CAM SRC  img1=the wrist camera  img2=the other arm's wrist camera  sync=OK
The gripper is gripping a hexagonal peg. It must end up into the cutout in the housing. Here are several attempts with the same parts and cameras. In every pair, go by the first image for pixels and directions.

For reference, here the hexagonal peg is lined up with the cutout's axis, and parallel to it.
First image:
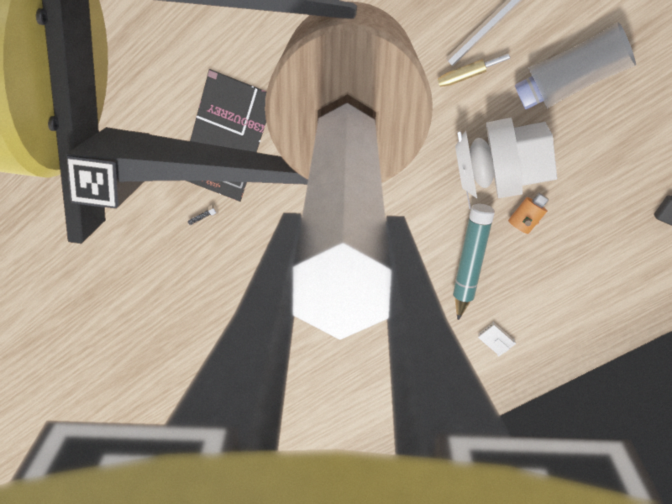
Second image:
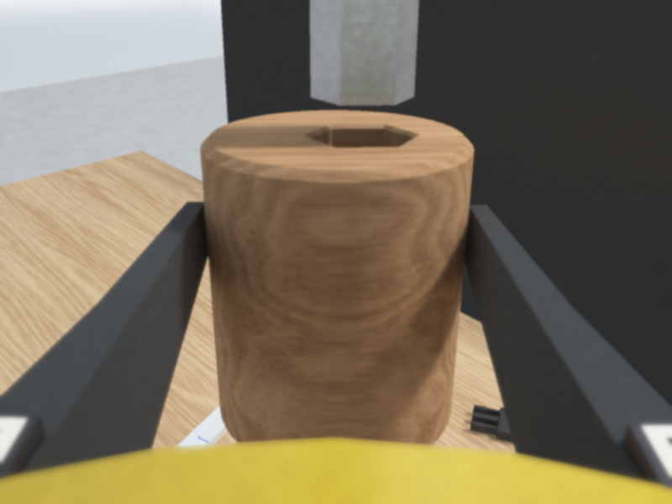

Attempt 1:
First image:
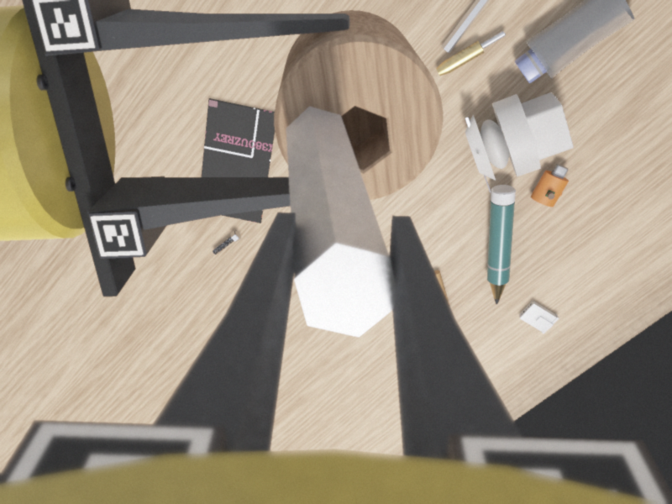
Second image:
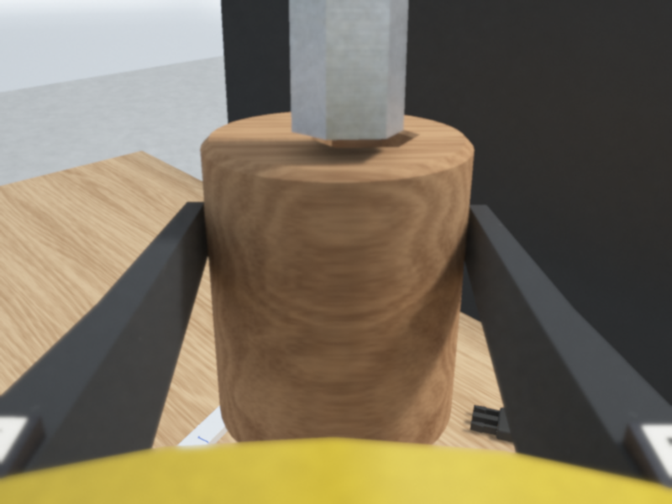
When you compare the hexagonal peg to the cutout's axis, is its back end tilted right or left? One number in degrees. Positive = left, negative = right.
-4

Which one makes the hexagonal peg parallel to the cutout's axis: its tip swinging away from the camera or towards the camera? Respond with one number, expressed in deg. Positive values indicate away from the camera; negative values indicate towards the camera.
0

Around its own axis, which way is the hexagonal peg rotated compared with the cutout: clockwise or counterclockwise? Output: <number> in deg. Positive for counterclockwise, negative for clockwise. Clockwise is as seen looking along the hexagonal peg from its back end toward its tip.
4

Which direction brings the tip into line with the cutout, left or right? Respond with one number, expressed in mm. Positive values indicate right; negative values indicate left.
12.7

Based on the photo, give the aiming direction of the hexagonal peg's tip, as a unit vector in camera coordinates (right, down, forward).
[-0.08, -0.44, 0.89]

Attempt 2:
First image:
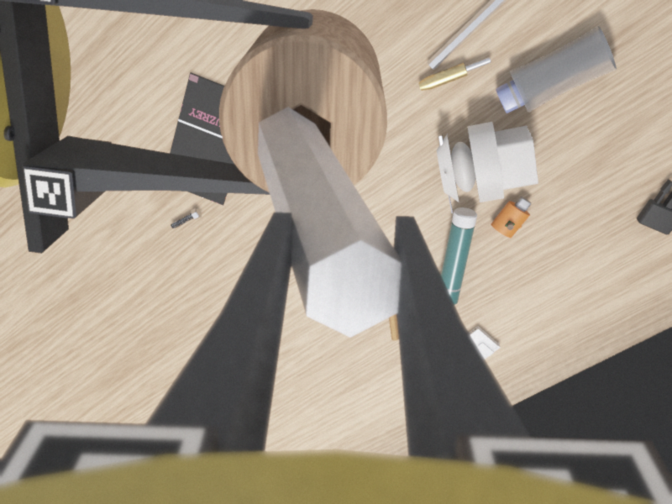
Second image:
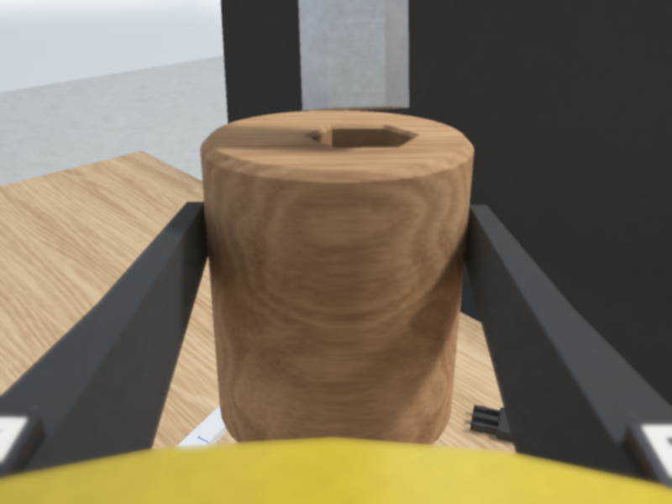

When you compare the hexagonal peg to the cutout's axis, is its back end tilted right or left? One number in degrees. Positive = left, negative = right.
-12

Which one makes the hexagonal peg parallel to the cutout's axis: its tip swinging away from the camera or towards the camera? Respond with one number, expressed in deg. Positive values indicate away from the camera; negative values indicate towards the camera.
-4

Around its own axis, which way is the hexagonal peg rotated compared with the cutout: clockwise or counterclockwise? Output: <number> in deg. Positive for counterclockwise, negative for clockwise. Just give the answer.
-3

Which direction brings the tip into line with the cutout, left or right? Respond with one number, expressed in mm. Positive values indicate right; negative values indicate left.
4.3

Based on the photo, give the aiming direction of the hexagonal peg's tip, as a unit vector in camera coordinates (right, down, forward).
[-0.20, -0.43, 0.88]

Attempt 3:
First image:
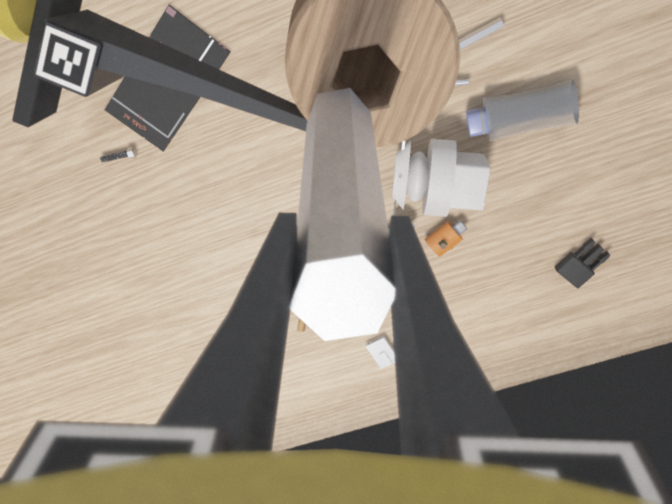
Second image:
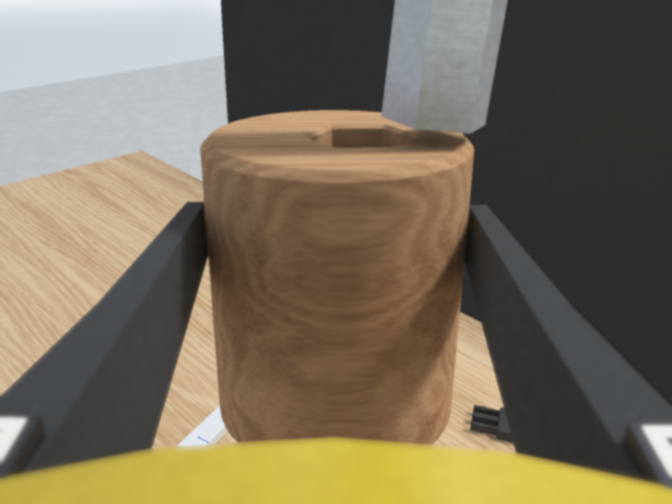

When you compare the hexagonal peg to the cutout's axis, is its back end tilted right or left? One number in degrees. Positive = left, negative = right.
2

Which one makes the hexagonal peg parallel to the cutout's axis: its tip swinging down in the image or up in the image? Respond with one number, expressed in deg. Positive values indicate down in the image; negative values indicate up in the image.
4

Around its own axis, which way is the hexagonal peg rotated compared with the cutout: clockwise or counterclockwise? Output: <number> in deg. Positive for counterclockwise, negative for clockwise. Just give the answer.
-1

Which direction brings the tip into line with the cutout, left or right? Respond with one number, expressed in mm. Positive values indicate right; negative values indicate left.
8.2

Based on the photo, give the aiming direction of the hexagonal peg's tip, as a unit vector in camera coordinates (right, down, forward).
[0.00, -0.52, 0.86]

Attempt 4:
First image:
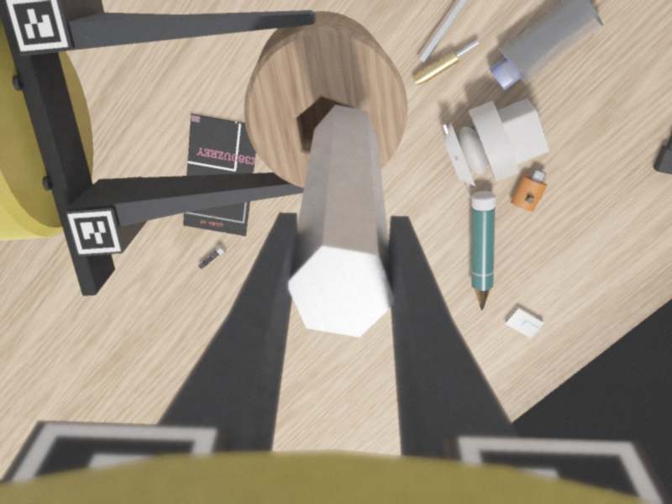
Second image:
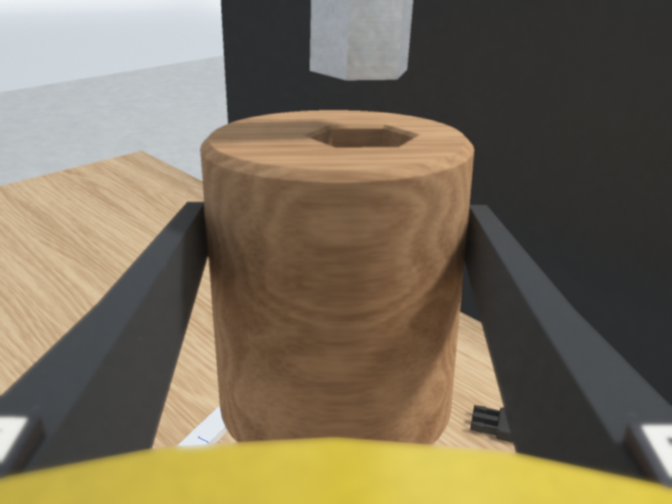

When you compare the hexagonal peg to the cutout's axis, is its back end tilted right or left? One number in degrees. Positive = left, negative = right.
4

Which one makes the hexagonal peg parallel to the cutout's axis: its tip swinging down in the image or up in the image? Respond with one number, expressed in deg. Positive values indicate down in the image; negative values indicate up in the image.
2

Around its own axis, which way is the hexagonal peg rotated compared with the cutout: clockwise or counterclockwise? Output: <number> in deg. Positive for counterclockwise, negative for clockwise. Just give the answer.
10

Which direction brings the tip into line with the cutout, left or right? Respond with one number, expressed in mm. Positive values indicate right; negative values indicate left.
-5.3

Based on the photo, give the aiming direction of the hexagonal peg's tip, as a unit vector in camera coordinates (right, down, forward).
[0.02, -0.45, 0.89]

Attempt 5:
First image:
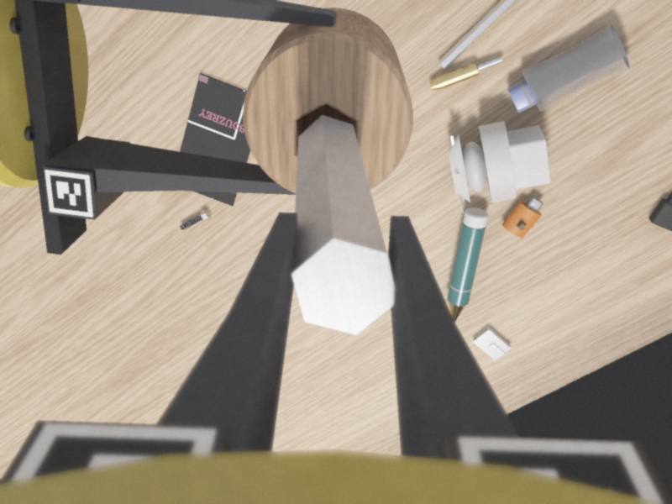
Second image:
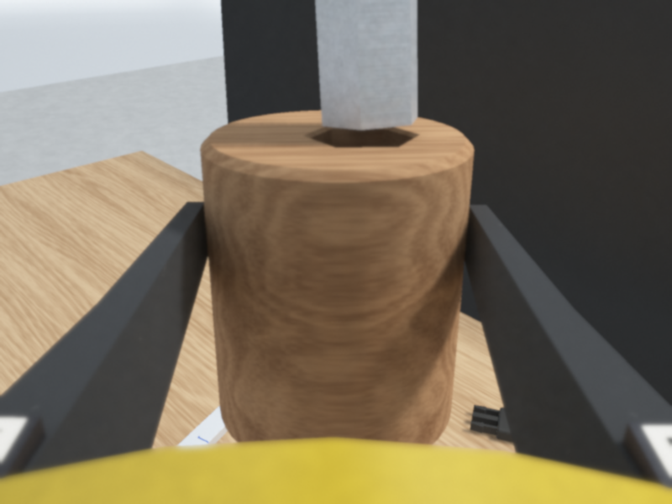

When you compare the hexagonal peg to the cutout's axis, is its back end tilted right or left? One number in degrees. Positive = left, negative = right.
-3

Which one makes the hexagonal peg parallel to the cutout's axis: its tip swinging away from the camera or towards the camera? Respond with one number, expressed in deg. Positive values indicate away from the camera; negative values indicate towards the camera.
-3

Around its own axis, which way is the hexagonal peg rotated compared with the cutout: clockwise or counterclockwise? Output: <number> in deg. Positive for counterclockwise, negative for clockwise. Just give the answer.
13

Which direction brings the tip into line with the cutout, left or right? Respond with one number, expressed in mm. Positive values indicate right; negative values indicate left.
-1.3

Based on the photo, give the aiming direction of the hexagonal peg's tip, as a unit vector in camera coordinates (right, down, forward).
[-0.04, -0.41, 0.91]
